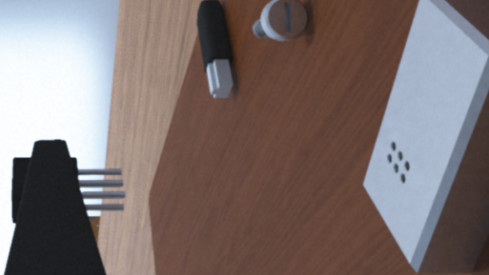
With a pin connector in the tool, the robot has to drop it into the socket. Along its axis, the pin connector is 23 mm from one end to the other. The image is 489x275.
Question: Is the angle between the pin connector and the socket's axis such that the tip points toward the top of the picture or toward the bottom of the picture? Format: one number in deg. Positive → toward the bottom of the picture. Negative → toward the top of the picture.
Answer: 0
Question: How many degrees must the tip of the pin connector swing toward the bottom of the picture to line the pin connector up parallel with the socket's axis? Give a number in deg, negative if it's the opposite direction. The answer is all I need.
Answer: 0
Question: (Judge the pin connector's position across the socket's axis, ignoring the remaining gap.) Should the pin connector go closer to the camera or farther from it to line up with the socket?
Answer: Farther
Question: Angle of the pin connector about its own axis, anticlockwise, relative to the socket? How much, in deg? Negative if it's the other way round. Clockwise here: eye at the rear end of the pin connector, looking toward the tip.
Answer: -1
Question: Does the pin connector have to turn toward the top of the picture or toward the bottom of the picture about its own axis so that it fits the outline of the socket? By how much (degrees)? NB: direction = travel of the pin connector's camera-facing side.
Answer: 1 degree up
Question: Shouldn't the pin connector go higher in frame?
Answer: Yes
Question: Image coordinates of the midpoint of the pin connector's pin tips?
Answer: (122,189)
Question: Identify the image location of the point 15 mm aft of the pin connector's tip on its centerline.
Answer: (50,189)
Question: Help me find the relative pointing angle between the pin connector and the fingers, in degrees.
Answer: 90
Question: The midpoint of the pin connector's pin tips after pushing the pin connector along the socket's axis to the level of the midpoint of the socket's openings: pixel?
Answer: (426,188)
